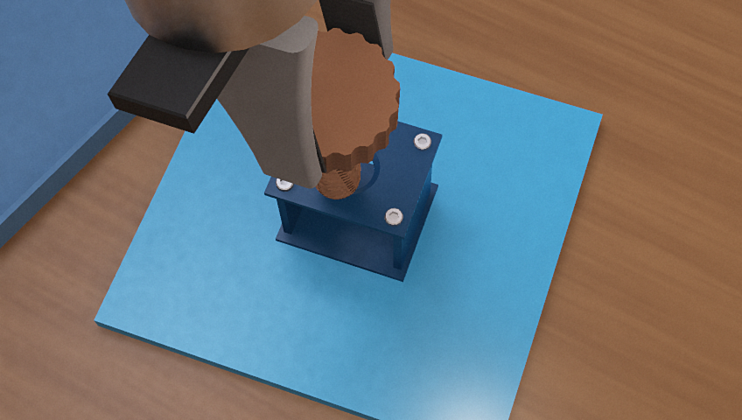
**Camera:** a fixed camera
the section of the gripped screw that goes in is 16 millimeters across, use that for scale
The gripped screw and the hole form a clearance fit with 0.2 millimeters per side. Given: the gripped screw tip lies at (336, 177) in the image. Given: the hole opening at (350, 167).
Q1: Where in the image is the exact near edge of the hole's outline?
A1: (352, 188)

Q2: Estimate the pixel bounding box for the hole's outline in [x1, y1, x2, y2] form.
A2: [326, 146, 374, 188]

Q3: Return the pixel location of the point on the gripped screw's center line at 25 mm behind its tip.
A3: (334, 150)

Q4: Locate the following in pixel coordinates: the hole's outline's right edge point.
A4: (374, 165)

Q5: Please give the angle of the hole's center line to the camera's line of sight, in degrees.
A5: 27

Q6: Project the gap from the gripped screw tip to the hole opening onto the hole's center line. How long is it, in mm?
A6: 7.1 mm

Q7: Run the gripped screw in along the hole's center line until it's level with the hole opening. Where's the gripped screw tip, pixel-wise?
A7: (337, 187)

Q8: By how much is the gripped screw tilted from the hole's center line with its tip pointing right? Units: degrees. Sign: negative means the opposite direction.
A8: -1

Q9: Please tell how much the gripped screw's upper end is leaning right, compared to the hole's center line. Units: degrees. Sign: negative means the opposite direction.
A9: 1

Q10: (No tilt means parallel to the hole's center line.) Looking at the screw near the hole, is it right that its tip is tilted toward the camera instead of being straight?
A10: No

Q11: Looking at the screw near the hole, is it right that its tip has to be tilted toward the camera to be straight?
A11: Yes

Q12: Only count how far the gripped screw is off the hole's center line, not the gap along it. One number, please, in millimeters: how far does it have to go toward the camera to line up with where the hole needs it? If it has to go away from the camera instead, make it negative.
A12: -7.0 mm

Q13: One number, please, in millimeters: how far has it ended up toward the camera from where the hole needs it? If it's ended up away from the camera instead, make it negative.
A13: +7.0 mm

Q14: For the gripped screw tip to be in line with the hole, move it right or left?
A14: right

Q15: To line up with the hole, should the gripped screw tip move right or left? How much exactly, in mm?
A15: 4.8 mm right

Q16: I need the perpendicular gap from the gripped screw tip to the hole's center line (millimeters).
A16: 8.5
